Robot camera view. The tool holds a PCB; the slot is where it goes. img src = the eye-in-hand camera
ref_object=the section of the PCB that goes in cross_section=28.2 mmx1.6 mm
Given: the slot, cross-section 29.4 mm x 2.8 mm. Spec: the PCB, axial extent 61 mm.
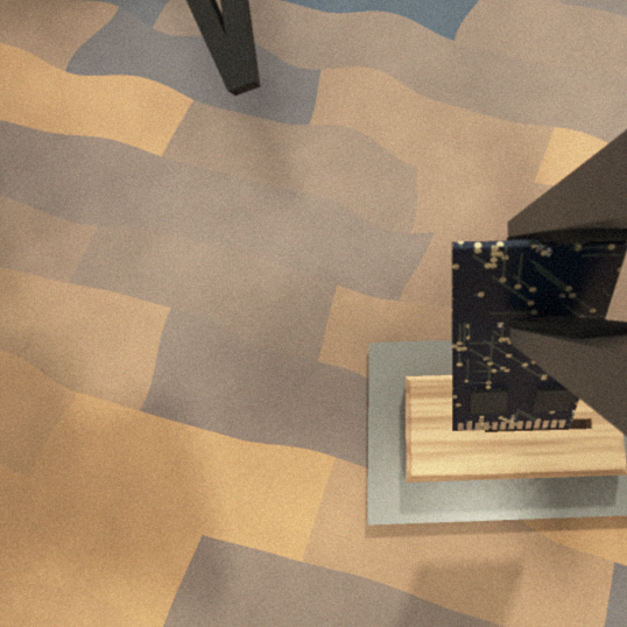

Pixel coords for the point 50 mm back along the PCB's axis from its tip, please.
[533, 288]
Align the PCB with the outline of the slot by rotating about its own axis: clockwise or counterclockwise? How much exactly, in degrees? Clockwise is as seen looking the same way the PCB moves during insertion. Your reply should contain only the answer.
0°
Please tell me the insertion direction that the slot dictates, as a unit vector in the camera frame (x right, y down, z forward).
[-0.02, 0.27, 0.96]
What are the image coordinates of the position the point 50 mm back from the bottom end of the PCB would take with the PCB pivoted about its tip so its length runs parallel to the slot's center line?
[550, 421]
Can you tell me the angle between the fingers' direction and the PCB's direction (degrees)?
48°
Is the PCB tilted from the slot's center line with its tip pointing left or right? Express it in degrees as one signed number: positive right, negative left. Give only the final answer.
1
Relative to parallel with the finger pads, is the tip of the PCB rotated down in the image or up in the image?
down
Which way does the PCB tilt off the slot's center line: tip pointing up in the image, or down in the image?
down
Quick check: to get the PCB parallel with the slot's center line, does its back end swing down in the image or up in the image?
down
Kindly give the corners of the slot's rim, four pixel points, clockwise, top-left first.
[484, 422], [591, 418], [592, 428], [484, 432]
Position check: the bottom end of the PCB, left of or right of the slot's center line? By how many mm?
left, 9.8 mm
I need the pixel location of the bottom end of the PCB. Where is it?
[511, 426]
